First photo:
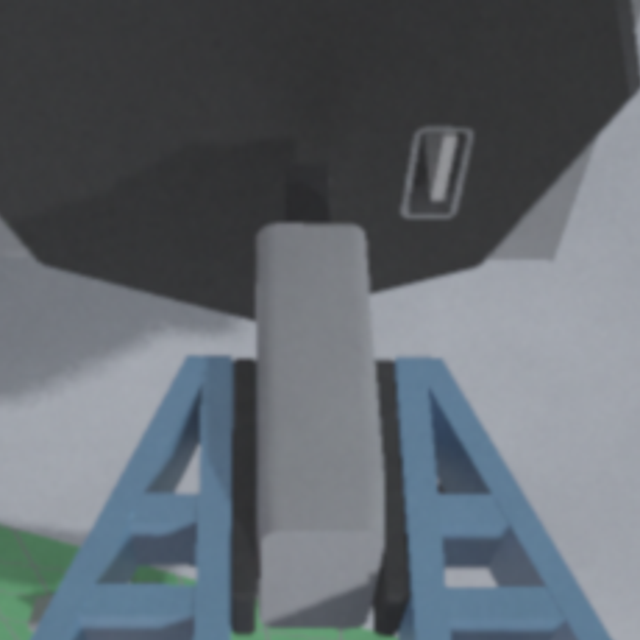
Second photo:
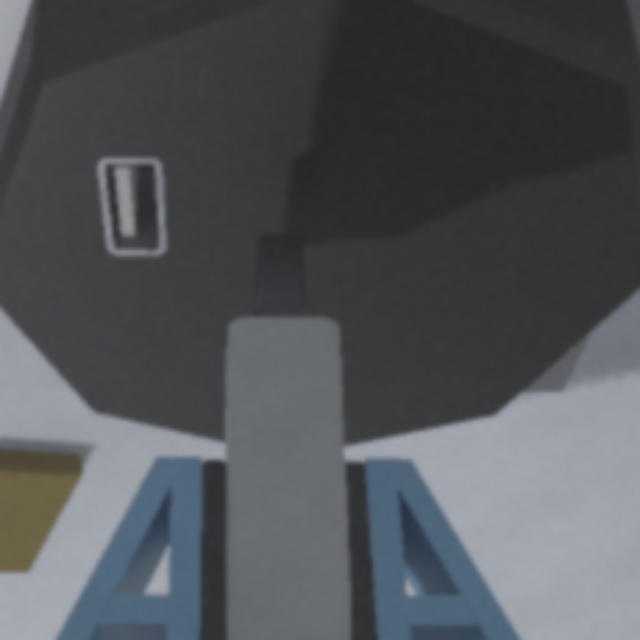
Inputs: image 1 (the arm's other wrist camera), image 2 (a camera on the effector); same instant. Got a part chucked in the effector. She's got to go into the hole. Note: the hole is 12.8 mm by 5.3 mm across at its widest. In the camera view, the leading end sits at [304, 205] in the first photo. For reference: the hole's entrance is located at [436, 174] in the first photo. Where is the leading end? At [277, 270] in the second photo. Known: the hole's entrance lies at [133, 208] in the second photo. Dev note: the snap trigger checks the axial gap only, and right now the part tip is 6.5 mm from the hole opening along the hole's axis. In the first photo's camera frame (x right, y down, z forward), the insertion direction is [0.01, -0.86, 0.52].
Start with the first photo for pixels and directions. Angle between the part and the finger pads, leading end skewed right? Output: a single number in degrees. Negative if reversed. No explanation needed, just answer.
0

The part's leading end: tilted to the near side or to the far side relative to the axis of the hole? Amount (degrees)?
3° to the far side

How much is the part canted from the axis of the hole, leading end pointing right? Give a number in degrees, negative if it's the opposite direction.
-1

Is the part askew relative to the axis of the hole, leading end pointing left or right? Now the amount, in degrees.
1° left

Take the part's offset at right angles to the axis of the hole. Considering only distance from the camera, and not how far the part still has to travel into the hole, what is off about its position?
It is too close to the camera

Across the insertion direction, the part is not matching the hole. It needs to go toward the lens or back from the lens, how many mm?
Back from the lens, 4.1 mm.
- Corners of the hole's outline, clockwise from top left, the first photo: [420, 131], [469, 131], [450, 214], [405, 214]
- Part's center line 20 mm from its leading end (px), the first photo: [309, 347]
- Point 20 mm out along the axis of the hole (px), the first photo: [451, 315]
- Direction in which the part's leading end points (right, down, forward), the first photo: [0.01, -0.82, 0.57]
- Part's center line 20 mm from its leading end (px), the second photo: [280, 438]
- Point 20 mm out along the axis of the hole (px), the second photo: [125, 363]
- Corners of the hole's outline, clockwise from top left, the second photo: [103, 162], [155, 162], [160, 250], [113, 250]
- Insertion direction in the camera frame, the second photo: [0.01, -0.89, 0.45]
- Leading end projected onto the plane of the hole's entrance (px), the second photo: [276, 222]
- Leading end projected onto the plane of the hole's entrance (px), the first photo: [303, 161]

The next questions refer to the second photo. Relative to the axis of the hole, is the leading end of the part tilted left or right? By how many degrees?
0°

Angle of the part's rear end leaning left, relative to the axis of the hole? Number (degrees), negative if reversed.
0
